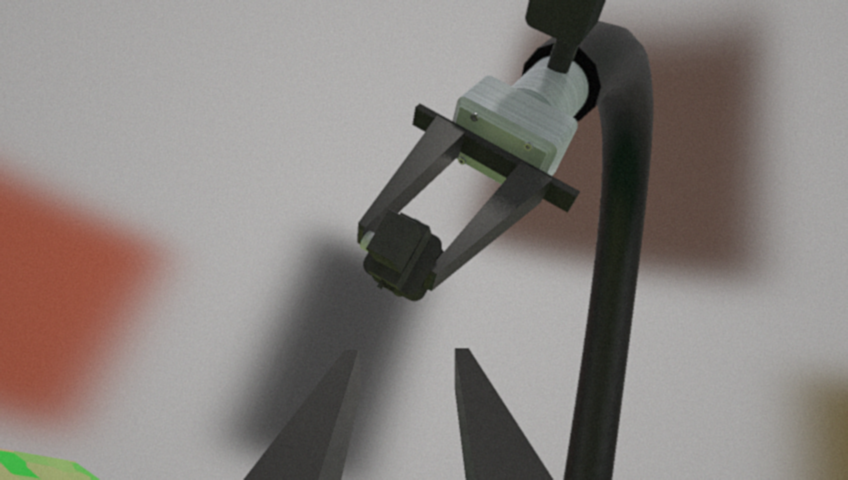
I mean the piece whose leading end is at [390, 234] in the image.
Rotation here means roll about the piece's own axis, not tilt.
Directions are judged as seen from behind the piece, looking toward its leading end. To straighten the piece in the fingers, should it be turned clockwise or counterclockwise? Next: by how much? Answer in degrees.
6° counterclockwise

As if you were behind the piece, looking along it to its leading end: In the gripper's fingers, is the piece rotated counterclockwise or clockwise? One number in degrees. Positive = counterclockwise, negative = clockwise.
-6

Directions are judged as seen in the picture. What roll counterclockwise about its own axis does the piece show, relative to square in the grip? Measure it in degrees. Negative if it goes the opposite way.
6

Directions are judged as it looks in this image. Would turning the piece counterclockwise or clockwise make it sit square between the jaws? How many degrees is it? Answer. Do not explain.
6° clockwise
